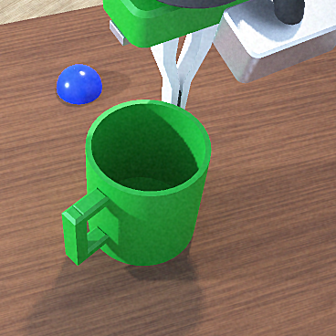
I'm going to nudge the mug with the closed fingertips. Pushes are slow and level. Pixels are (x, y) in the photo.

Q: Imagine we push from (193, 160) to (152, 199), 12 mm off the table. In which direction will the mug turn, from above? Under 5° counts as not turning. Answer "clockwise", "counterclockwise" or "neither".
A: neither
